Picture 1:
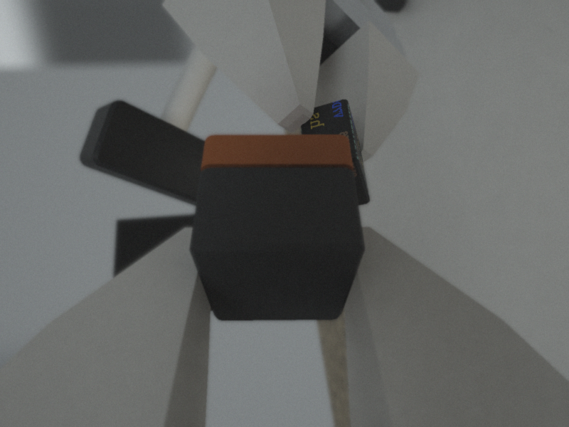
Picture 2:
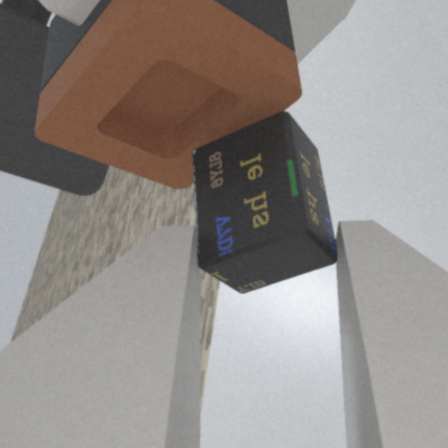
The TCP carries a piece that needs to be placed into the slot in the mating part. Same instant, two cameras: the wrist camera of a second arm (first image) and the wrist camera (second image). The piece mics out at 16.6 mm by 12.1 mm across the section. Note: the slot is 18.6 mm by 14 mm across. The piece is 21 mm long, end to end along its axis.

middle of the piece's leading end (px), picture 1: [338, 189]
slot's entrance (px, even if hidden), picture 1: [277, 188]
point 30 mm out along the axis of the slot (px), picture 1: [277, 97]
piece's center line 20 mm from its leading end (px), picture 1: [330, 129]
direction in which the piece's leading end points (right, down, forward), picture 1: [0.02, 0.81, -0.59]
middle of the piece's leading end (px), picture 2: [255, 148]
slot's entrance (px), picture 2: [167, 114]
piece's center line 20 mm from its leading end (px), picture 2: [269, 262]
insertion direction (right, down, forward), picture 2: [-0.11, -0.85, 0.51]
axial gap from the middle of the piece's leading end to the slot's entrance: 2 mm
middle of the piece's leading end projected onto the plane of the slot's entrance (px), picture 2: [254, 137]
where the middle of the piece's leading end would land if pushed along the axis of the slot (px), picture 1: [339, 197]
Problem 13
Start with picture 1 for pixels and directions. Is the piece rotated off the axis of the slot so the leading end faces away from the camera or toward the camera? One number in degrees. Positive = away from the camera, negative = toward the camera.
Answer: -1
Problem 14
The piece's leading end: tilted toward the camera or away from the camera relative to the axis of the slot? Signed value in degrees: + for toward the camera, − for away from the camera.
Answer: 1
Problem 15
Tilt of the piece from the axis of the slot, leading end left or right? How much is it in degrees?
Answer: 0 deg
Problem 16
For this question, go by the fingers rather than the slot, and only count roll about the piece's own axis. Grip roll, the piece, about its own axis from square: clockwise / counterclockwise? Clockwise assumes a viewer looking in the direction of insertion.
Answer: counterclockwise
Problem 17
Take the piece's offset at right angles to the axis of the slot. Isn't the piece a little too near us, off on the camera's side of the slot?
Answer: No
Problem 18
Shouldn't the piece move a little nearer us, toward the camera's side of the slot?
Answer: Yes
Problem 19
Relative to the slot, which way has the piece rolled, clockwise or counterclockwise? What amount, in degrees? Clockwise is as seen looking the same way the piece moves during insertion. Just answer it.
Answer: clockwise, 20 deg
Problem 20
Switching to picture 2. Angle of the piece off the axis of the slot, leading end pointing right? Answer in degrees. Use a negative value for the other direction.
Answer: -1
